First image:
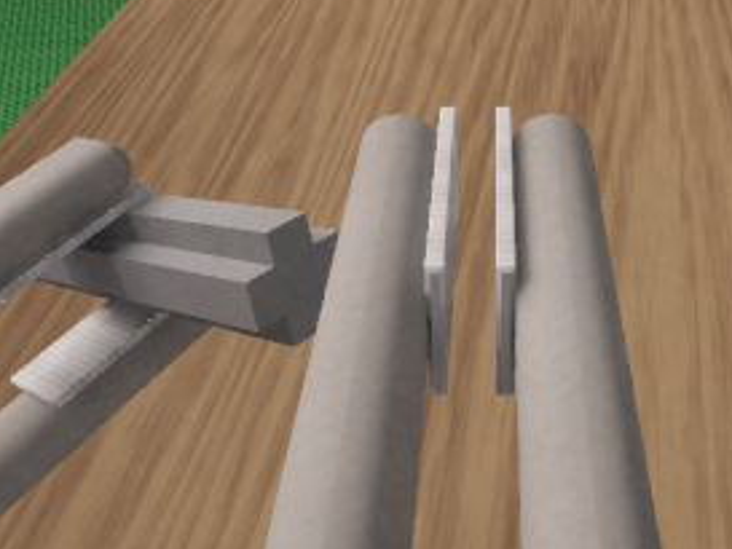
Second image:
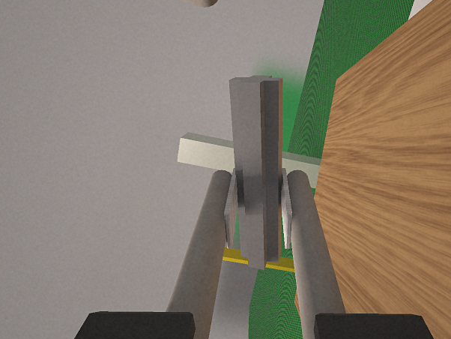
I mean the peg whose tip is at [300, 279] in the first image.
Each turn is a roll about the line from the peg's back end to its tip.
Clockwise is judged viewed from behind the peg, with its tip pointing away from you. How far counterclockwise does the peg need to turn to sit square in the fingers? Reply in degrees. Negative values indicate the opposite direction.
-14

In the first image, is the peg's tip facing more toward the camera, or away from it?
toward

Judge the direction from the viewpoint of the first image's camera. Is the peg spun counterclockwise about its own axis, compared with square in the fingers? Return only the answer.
no
